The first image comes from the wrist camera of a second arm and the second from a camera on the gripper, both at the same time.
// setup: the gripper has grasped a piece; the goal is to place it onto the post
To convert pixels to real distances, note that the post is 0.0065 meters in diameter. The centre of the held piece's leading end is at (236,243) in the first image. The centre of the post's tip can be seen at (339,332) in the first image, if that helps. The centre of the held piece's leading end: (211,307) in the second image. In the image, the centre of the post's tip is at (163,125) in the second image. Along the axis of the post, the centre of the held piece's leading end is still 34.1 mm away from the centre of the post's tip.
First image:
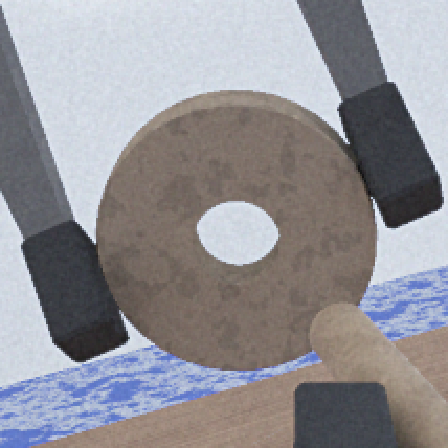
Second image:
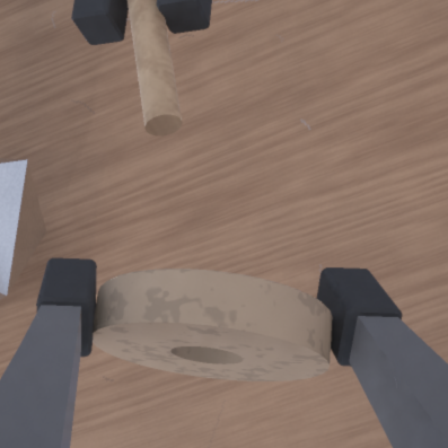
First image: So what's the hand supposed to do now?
Swing the piece's tail end 15 degrees left, pivoting on its leading end. Shift the piece 0.31 cm right. Then guide it straight on.
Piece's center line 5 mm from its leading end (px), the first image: (237,231)
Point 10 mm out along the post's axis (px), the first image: (312,300)
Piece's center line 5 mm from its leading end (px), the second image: (208,339)
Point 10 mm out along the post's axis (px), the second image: (171,175)
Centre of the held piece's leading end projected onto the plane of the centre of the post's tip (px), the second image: (181,121)
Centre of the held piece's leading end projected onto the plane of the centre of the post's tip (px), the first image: (309,339)
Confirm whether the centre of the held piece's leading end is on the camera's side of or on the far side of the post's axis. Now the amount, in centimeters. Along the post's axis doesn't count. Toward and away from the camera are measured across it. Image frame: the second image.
Camera's side, 0.03 cm
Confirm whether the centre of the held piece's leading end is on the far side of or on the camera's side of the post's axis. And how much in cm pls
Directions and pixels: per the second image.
Camera's side, 0.03 cm
